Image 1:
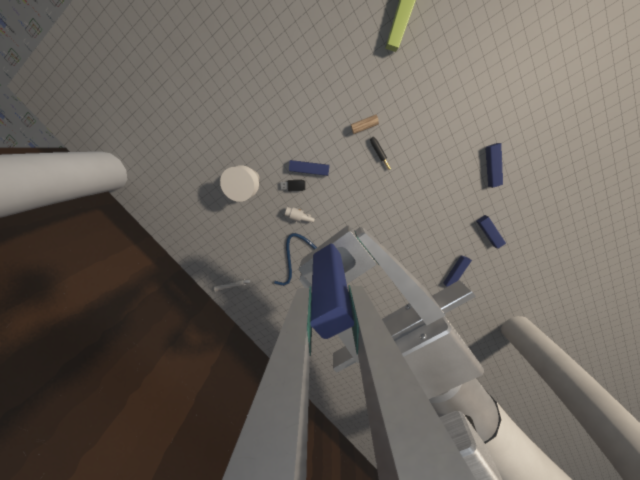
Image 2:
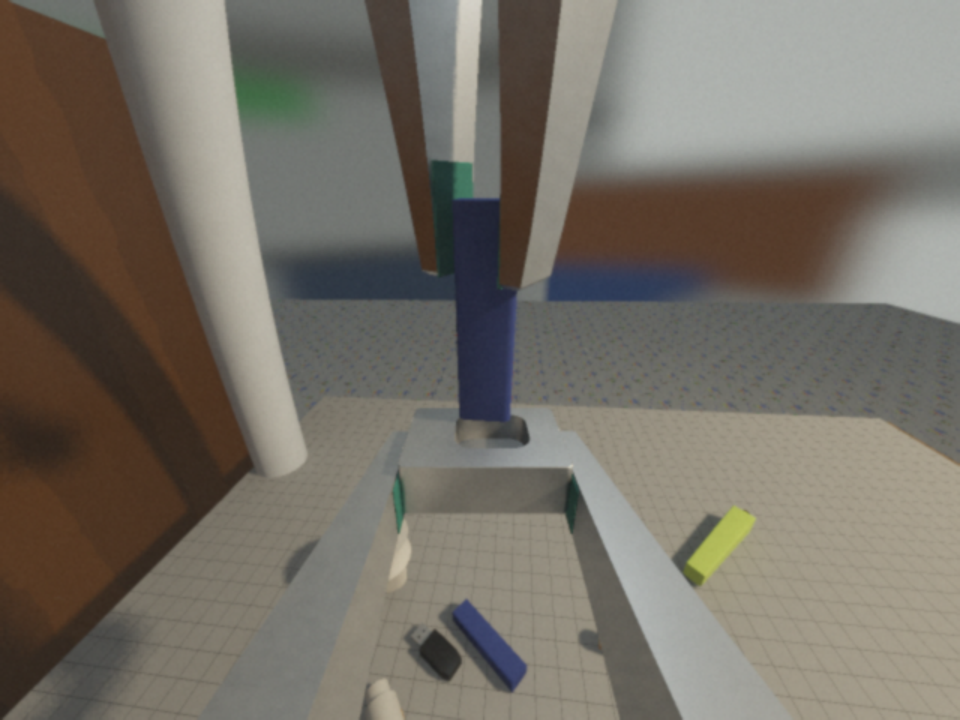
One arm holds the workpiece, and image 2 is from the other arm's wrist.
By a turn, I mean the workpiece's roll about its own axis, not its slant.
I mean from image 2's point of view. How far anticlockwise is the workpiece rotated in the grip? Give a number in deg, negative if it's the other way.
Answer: 31
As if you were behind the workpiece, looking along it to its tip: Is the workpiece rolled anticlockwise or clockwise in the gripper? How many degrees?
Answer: anticlockwise, 31°
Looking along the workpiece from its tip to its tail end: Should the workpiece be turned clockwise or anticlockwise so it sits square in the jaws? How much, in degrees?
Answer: anticlockwise, 31°
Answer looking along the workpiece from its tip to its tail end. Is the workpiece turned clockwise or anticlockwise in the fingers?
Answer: clockwise
